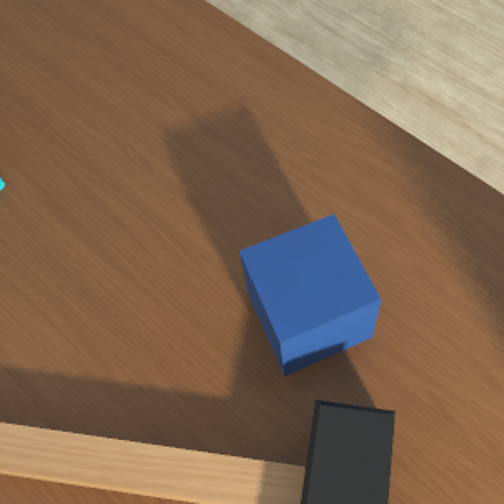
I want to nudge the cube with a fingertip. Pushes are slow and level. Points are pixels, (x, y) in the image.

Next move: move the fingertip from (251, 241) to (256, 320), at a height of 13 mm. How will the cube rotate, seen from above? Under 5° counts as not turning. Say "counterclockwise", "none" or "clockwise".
counterclockwise
